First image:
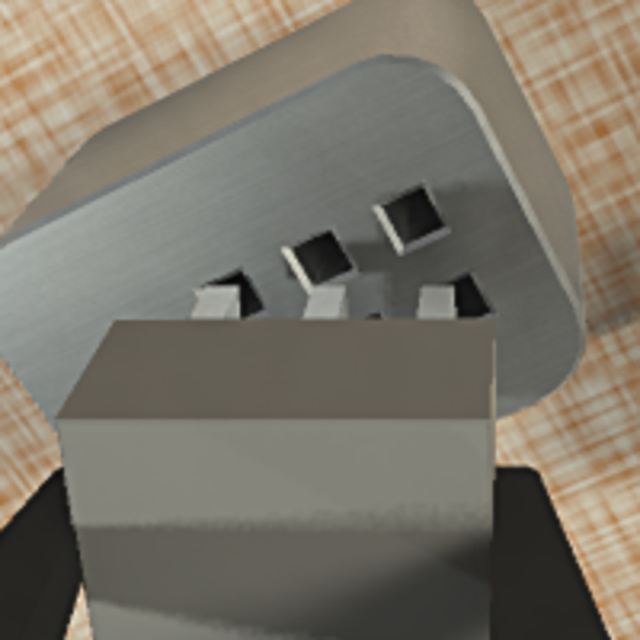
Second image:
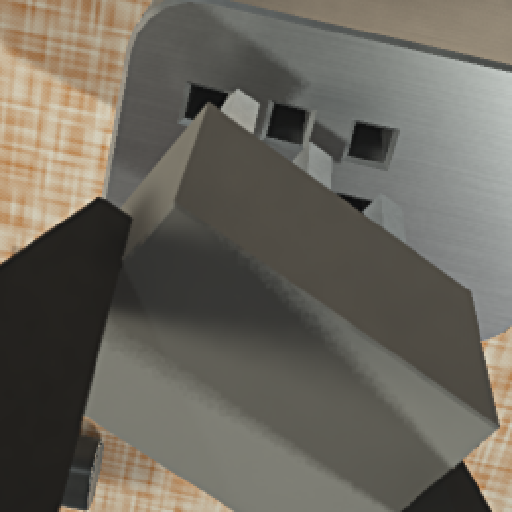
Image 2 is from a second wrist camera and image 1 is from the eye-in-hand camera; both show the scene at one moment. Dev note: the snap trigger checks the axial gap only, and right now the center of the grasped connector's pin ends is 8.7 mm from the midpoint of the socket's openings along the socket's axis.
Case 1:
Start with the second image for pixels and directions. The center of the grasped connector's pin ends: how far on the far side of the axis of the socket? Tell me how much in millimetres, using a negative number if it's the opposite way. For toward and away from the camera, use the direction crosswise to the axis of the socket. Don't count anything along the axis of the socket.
-1.2
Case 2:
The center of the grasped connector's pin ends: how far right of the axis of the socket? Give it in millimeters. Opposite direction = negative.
1.3
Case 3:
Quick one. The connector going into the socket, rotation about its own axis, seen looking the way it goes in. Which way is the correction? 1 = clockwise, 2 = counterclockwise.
2
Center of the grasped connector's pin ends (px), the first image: [333, 349]
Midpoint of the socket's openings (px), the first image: [346, 303]
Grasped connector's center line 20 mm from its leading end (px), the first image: [309, 440]
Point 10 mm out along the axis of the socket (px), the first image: [335, 341]
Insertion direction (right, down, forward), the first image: [0.05, -0.43, 0.90]
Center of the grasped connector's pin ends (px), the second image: [284, 188]
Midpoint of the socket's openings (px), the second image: [279, 162]
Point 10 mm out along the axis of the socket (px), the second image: [273, 200]
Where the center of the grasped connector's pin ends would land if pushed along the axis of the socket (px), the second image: [288, 156]
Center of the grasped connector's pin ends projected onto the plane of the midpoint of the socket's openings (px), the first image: [342, 316]
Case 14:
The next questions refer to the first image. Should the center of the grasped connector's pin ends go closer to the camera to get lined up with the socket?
Yes
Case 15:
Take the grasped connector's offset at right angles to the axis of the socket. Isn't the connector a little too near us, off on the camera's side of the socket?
No
